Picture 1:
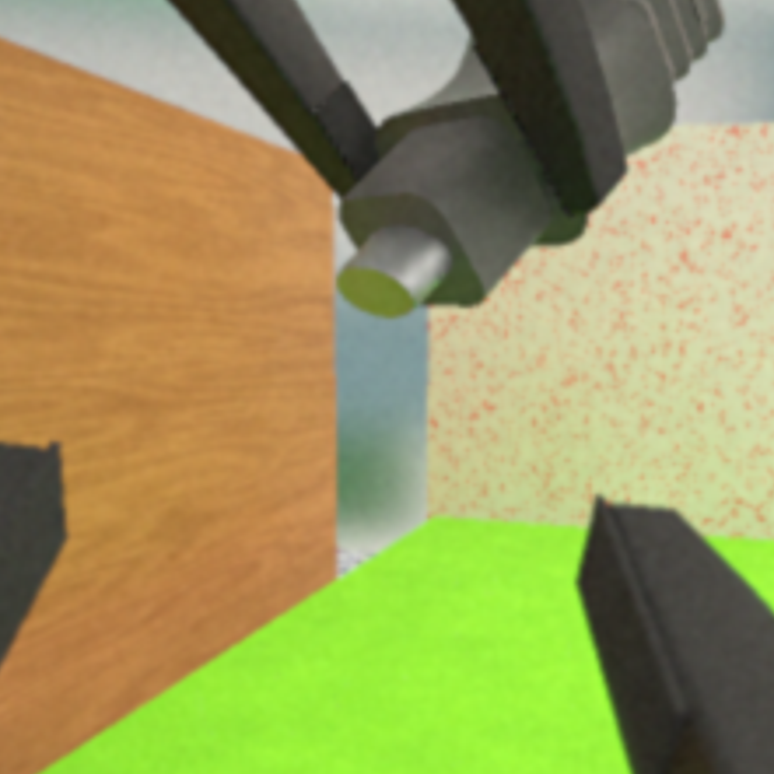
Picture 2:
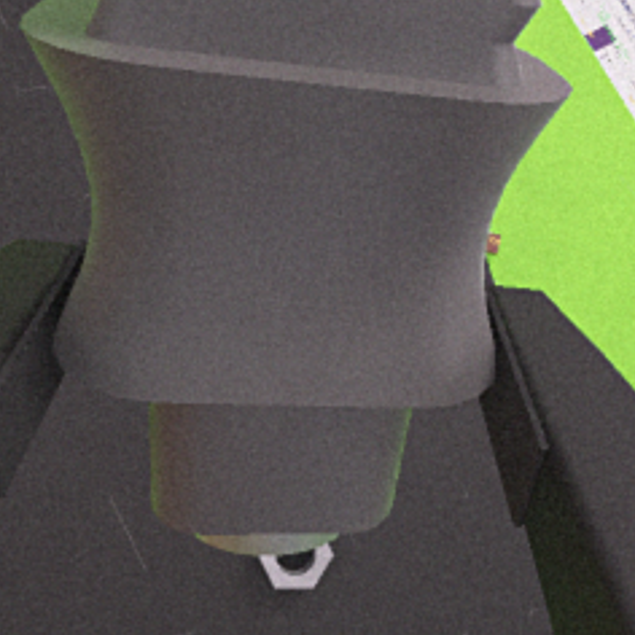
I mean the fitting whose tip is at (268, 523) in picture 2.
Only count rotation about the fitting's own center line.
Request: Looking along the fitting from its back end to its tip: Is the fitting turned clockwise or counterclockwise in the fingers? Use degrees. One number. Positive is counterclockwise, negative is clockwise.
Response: 5
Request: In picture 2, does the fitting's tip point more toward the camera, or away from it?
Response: Away
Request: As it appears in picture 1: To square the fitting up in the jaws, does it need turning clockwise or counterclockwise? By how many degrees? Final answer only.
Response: Counterclockwise, 5°
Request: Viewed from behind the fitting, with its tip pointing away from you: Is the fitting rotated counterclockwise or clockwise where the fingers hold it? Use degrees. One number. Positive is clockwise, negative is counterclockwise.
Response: -5
